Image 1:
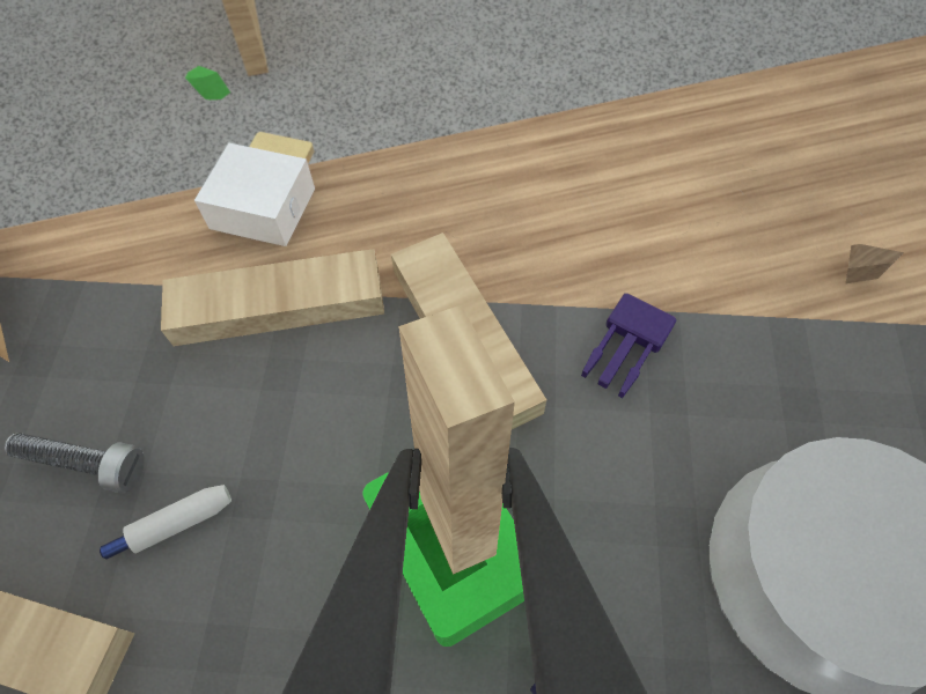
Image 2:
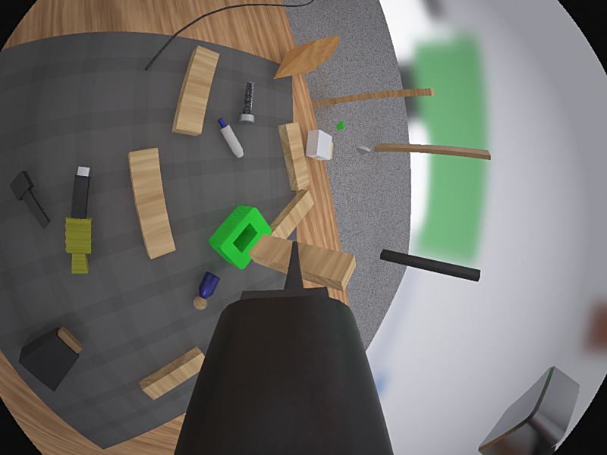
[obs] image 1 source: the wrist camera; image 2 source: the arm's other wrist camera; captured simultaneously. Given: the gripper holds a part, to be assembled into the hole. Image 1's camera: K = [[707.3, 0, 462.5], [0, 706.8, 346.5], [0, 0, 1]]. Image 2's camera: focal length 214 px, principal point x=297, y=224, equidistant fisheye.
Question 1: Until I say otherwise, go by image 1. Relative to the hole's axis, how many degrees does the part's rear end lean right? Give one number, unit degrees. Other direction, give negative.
1

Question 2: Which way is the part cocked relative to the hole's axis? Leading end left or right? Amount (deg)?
Left, 1°

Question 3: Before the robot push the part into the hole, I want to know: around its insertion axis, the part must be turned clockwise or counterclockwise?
Counterclockwise

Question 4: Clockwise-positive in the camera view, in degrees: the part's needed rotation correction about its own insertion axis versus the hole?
-6°

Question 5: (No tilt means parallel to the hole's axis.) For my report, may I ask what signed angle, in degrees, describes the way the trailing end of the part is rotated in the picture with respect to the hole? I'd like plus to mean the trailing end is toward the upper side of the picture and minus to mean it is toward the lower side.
+6°

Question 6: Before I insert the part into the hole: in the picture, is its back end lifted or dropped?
Lifted

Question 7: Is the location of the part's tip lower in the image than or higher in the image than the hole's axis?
Lower

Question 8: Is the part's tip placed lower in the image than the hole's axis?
Yes

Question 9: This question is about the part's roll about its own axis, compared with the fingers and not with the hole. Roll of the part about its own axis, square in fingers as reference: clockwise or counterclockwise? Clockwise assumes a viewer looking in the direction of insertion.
Counterclockwise
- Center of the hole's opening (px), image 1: x=443, y=539
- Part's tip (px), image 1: x=457, y=526
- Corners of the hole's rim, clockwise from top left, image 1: x=401, y=515, x=445, y=491, x=487, y=564, x=442, y=591
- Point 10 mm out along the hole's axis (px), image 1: x=442, y=532
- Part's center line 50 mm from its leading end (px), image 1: x=456, y=458
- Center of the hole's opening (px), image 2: x=245, y=237
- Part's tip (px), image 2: x=259, y=248
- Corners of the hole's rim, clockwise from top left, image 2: x=249, y=222, x=257, y=233, x=241, y=253, x=232, y=243
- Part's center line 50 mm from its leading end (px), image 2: x=300, y=260
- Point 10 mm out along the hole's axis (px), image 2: x=251, y=239
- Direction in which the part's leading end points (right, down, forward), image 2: [-0.82, -0.14, 0.55]
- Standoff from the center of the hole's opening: 23.6 mm
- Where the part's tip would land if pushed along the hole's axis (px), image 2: x=245, y=242
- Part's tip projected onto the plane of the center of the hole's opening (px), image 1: x=459, y=543

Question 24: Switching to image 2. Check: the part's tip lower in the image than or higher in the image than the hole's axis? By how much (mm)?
Lower, 5.2 mm

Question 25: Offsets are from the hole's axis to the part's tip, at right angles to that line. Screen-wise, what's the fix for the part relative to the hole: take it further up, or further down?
Take it further up on the screen.
